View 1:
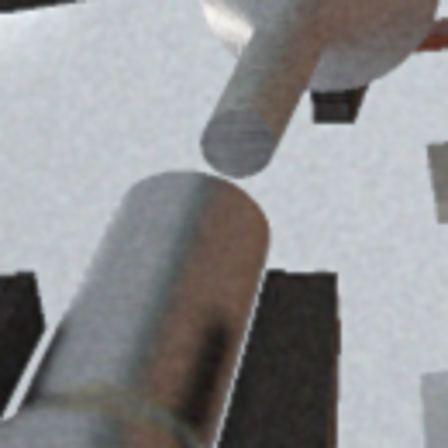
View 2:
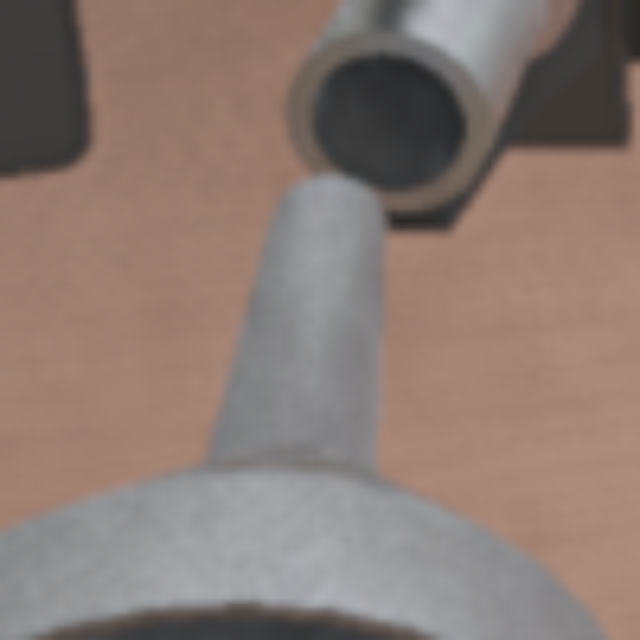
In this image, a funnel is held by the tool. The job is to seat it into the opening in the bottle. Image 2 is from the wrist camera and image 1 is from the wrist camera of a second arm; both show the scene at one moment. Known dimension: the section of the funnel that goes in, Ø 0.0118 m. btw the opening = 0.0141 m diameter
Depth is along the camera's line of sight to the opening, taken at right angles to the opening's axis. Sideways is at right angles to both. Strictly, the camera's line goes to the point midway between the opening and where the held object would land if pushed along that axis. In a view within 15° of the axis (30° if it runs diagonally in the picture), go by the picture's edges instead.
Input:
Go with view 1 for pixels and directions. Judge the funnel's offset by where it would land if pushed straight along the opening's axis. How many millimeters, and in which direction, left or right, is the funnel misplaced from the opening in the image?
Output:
1.5 mm, right
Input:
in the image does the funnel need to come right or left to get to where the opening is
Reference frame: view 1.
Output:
left
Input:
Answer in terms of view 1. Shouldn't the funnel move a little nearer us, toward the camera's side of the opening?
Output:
No
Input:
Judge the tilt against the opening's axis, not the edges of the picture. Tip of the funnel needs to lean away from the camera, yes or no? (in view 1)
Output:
Yes
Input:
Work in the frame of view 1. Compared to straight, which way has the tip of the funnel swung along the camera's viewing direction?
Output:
Toward the camera
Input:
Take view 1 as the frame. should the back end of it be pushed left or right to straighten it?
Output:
left
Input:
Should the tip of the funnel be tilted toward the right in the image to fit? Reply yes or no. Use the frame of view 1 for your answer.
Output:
yes
